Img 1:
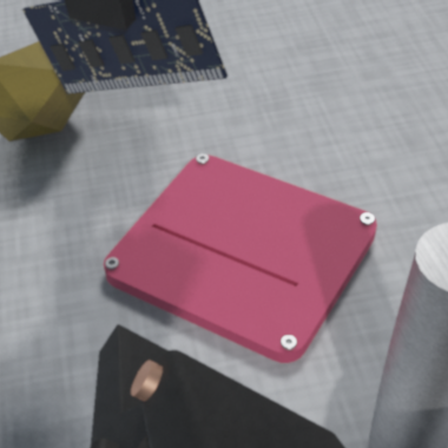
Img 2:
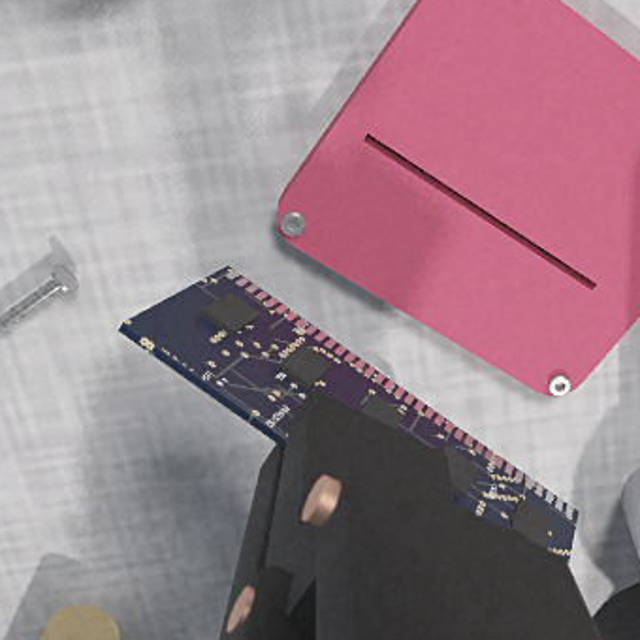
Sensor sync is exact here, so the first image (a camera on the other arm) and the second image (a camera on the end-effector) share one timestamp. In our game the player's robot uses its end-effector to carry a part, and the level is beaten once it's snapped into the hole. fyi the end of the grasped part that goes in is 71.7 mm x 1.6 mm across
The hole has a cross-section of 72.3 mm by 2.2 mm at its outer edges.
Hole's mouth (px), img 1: (222, 253)
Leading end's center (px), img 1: (141, 85)
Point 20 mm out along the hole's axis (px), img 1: (220, 221)
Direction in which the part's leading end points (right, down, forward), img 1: [0.36, 0.71, 0.60]
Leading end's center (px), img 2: (399, 390)
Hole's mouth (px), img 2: (485, 215)
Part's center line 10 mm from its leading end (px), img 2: (383, 412)
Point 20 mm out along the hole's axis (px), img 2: (495, 248)
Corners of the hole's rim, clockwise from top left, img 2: (371, 135), (594, 282), (589, 289), (365, 142)
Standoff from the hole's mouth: 86.9 mm
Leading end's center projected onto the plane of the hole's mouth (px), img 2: (385, 201)
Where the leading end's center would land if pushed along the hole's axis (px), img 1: (164, 251)
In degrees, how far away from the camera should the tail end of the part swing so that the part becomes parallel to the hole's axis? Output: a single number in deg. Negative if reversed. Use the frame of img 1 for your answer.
-12
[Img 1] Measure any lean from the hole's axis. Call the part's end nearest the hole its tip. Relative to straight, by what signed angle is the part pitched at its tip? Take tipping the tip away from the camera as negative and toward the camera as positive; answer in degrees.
+12°
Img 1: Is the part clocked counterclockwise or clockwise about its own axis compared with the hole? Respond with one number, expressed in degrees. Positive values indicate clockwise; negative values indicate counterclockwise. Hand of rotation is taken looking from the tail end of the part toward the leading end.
-4
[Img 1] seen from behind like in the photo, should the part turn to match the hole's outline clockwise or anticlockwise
clockwise
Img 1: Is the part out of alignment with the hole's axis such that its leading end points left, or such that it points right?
Right
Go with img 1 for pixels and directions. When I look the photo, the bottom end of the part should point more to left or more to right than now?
left
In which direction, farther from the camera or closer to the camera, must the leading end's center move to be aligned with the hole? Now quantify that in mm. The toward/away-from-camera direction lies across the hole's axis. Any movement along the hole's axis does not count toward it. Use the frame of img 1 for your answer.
Closer, 4.5 mm
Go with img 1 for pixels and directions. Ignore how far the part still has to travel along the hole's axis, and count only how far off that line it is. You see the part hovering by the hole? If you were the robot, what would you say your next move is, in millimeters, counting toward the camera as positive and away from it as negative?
+4.5 mm
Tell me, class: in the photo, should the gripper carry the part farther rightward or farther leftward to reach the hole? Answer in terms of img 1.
It should carry it farther rightward.
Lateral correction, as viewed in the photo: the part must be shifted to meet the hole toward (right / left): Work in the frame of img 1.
Right
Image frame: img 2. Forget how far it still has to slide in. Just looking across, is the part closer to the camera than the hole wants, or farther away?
closer
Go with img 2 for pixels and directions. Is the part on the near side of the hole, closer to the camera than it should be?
Yes
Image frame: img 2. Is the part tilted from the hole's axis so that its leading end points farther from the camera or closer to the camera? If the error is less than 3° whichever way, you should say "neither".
Farther
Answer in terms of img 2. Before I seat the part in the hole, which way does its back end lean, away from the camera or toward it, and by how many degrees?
Toward the camera, by 15 degrees.
